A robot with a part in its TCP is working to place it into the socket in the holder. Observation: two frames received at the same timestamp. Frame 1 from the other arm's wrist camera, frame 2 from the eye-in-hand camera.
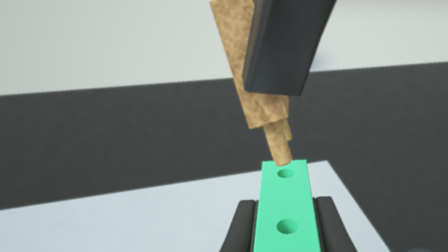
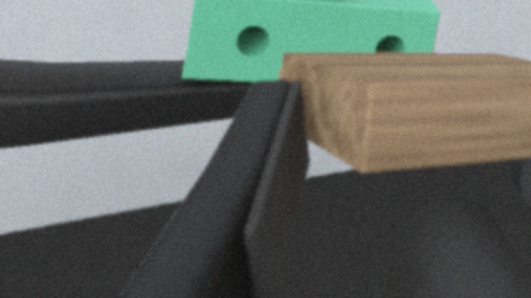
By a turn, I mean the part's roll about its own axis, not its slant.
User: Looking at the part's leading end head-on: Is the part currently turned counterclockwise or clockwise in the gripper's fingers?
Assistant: counterclockwise
